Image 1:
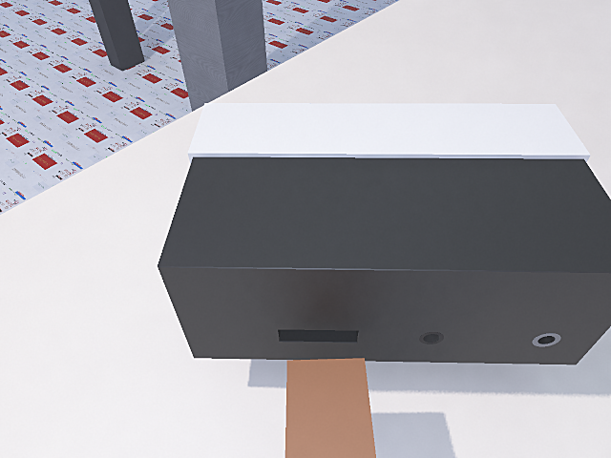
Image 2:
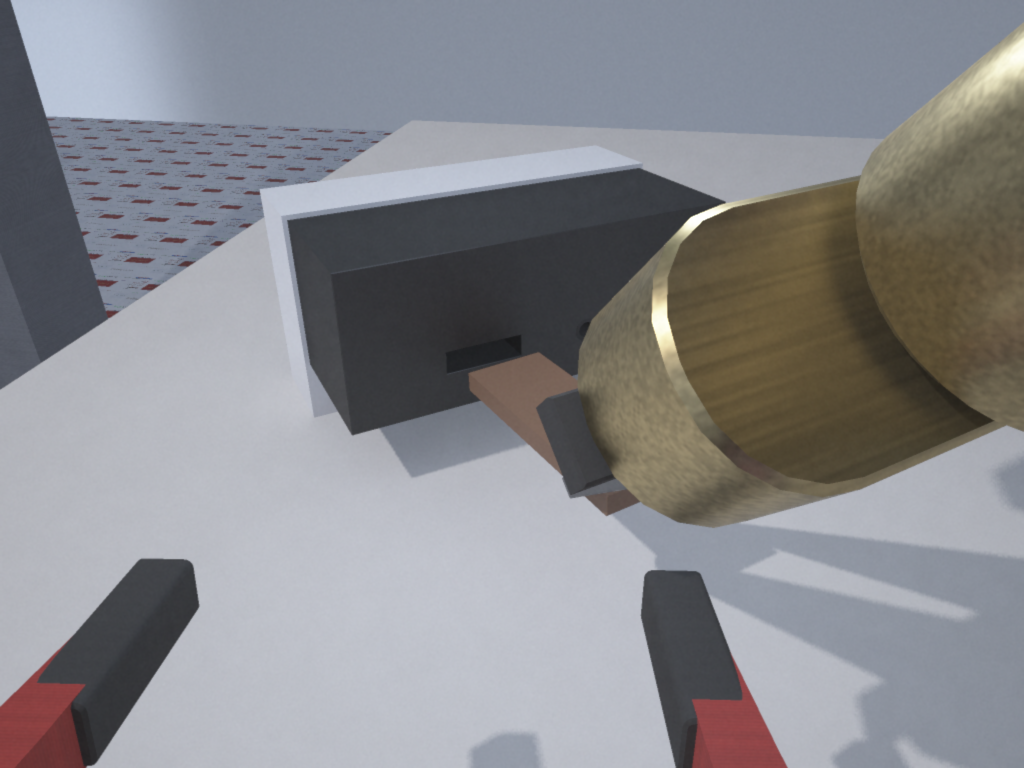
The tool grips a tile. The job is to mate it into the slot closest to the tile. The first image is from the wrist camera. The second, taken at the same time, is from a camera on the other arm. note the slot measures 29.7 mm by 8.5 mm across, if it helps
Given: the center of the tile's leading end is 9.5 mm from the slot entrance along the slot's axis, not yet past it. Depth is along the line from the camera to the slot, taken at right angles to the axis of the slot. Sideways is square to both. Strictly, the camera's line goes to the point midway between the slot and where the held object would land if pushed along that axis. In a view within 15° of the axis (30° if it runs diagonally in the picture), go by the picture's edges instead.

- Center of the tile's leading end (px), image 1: [325, 363]
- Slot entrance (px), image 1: [318, 336]
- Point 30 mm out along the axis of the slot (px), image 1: [317, 417]
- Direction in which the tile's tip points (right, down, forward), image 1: [-0.01, -0.69, 0.72]
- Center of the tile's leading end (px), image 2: [504, 370]
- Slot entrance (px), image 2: [485, 354]
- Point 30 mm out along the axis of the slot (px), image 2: [525, 392]
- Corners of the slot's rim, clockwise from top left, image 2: [446, 352], [521, 334], [521, 355], [447, 374]
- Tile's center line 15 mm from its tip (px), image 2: [526, 388]
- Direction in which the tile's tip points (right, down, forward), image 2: [-0.49, -0.41, 0.77]
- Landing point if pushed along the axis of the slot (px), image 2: [492, 359]
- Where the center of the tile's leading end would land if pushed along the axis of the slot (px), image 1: [325, 340]
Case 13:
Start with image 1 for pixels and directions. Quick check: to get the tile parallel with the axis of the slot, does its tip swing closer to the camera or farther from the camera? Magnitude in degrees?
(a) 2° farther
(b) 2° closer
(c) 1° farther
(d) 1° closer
b
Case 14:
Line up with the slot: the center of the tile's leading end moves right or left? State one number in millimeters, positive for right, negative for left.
-2.8
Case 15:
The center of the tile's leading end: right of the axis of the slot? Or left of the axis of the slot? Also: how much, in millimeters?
2.8 mm right
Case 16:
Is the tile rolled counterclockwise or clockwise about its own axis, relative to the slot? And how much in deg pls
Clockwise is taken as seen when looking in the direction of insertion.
1° counterclockwise
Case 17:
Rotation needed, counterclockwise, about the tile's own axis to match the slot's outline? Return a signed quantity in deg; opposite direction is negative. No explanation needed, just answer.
-1
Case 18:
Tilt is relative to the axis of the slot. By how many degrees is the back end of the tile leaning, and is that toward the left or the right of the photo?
2°, toward the right.
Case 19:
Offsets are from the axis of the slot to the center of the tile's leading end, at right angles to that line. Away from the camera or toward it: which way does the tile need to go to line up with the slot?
toward
